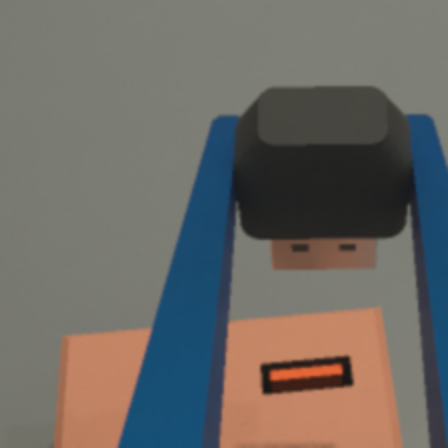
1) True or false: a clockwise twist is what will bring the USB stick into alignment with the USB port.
False
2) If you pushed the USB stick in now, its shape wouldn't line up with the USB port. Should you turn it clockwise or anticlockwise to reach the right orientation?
Turn it anticlockwise.
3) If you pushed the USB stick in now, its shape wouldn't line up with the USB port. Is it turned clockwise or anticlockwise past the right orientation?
It's turned clockwise past it.
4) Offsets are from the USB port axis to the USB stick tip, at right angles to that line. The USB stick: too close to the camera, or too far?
Too close
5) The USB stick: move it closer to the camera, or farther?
Farther
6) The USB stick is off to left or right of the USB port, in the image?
Right
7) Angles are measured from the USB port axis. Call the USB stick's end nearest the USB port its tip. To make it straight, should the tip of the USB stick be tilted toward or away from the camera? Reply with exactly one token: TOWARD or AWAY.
TOWARD
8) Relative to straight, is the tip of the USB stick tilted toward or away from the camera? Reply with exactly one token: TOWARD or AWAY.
AWAY
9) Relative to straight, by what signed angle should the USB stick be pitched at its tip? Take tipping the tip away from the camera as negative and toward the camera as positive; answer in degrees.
+11.5°
